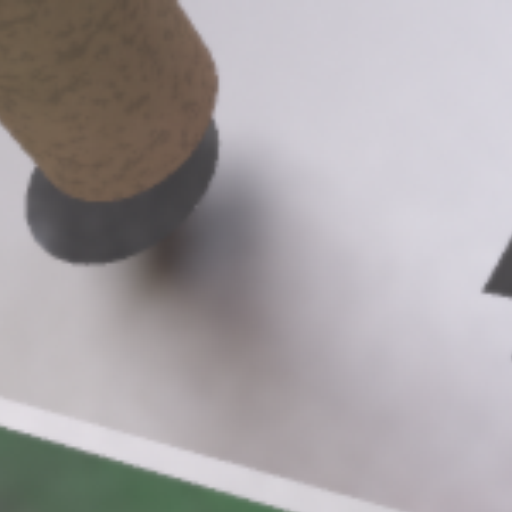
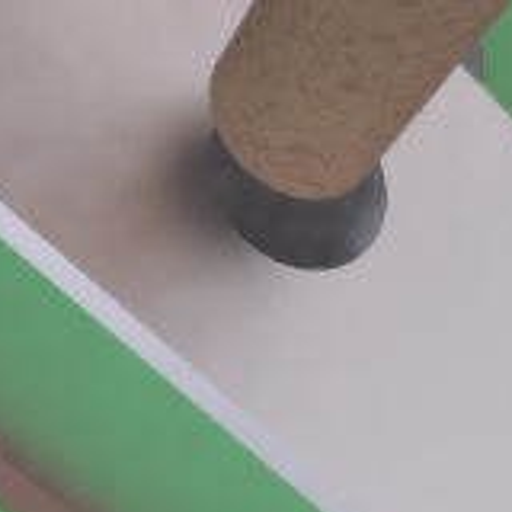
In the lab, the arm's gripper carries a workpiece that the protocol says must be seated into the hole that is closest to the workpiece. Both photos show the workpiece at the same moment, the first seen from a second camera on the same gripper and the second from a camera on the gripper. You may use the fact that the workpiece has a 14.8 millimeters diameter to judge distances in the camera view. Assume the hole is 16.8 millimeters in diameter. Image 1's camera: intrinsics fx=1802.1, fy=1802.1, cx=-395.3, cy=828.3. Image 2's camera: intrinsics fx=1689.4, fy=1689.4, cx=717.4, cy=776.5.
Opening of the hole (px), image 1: [119, 175]
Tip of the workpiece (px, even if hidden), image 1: [131, 121]
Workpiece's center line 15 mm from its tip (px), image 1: [58, 23]
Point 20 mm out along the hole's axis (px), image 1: [25, 26]
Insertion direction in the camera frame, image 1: [0.57, 0.29, 0.77]
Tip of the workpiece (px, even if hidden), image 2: [288, 125]
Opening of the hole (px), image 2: [300, 178]
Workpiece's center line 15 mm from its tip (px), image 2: [354, 33]
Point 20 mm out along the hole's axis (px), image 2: [382, 92]
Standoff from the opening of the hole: 7 mm
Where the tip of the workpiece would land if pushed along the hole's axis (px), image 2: [262, 155]
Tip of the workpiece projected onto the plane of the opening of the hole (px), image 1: [161, 172]
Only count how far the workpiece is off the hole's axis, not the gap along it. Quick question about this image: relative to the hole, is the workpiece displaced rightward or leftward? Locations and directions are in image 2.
It's displaced leftward.
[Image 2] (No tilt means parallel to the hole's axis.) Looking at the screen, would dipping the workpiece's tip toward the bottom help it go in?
No
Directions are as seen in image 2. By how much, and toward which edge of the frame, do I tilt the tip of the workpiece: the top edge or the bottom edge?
7.0° toward the top edge
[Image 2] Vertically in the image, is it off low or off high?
High
